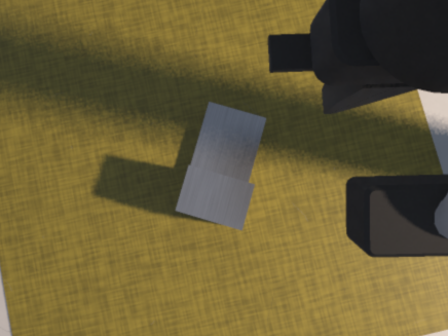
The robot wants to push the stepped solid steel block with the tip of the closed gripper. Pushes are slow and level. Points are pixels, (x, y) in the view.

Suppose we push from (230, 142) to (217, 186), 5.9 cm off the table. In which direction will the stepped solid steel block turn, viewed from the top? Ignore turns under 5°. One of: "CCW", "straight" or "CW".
straight
